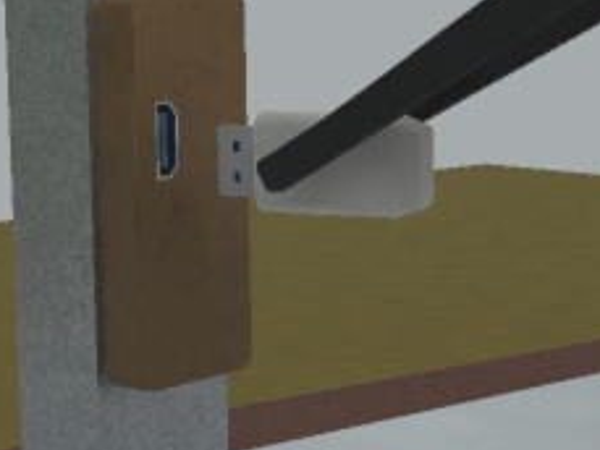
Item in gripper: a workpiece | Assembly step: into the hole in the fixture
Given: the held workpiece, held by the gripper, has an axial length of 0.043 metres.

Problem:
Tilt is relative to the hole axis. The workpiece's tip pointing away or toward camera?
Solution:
toward
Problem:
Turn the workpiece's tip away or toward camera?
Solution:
away
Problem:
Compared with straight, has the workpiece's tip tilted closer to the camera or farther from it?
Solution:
Closer to the camera.
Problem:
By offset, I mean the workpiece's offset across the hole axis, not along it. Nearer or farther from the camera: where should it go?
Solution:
nearer
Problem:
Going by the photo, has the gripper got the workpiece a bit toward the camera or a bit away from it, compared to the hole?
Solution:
A bit away from the camera, 3.4 mm.
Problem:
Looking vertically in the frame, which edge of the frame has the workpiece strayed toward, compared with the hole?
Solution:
The bottom edge
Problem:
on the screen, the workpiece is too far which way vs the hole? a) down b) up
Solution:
a
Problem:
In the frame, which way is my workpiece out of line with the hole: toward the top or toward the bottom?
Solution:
bottom
